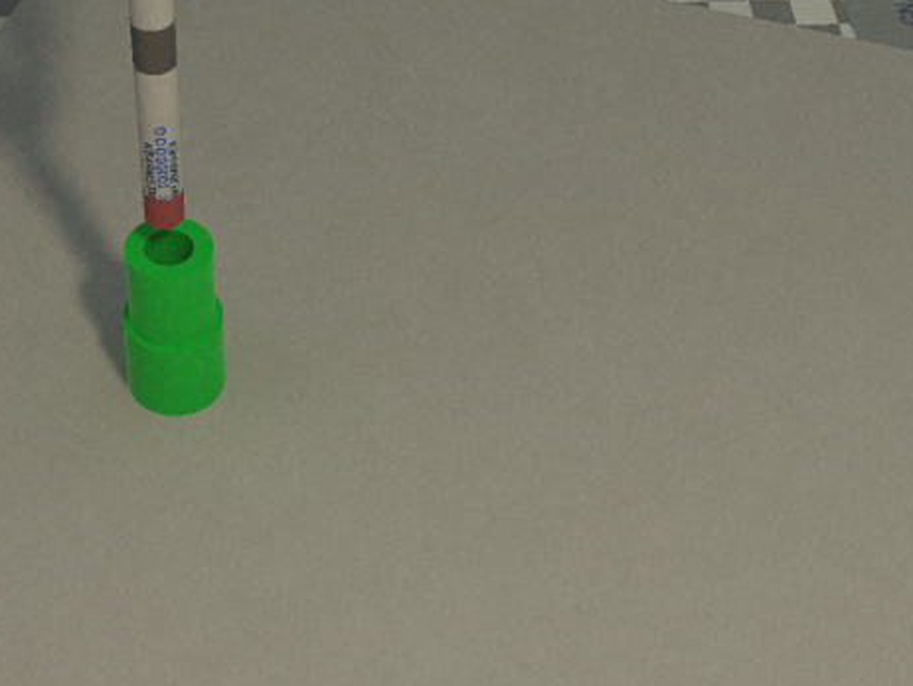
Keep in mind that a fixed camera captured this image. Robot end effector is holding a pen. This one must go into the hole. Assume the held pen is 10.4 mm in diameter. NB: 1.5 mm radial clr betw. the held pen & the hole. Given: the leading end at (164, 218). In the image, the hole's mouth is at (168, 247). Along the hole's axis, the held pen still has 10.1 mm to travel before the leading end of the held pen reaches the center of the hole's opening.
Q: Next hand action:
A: It's lined up and straight, so guide it straight in.
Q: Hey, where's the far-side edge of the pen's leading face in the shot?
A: (164, 207)
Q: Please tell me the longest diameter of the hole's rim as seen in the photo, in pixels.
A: 51 px
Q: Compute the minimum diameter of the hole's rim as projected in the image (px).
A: 36 px
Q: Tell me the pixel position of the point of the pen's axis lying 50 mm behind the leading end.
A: (154, 59)
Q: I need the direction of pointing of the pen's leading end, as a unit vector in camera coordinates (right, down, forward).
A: [0.02, 0.60, 0.80]
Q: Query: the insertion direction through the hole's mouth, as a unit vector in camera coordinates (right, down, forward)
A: [0.02, 0.60, 0.80]
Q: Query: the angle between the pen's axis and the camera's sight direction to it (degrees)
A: 47.0°
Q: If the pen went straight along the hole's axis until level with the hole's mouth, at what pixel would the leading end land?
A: (166, 246)
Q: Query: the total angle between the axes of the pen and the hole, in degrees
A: 0.0°
